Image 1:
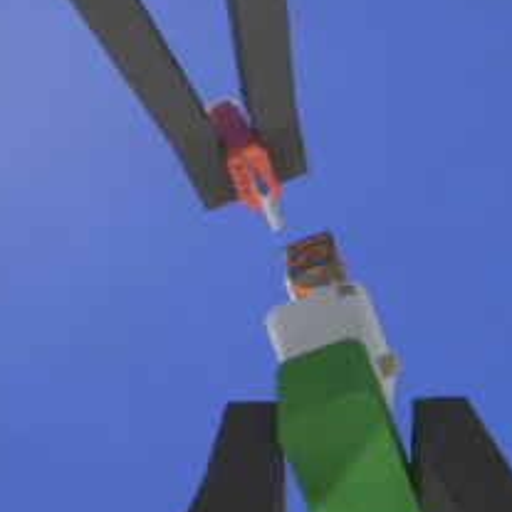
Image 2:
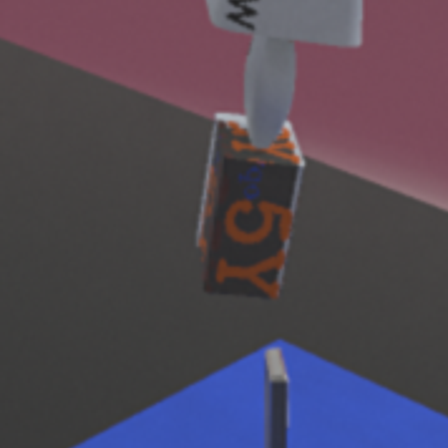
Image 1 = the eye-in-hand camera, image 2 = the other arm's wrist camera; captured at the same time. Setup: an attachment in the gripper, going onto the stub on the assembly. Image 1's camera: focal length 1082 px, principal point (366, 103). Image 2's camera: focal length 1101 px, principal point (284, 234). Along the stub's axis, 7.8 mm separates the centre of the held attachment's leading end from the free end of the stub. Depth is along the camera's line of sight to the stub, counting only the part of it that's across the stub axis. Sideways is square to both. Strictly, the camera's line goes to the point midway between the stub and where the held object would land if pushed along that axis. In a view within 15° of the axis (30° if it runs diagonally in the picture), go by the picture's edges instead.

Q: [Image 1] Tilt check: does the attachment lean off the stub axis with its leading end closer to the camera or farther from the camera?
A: Farther
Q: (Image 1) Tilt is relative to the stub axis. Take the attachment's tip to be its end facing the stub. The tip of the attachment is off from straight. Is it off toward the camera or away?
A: away
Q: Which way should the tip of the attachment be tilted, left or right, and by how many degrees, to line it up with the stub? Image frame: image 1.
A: Left, 7 degrees
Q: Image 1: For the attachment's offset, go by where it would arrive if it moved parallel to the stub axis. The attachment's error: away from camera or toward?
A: Away from the camera.
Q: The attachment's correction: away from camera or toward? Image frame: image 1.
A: Toward the camera.
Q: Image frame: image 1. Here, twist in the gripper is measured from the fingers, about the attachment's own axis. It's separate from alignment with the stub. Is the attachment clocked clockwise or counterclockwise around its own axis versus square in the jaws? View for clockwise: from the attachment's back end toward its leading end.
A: Counterclockwise
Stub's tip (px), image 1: (273, 213)
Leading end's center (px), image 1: (320, 273)
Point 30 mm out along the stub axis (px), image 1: (306, 274)
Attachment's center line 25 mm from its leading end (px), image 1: (328, 326)
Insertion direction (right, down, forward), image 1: [-0.26, -0.25, 0.93]
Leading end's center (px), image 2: (236, 267)
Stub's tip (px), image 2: (276, 361)
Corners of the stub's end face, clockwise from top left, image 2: (266, 348), (279, 347), (286, 376), (272, 376)
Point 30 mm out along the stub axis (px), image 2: (278, 123)
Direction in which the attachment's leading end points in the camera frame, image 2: [-0.17, 0.90, 0.41]
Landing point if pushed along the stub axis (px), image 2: (236, 322)
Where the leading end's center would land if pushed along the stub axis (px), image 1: (311, 257)
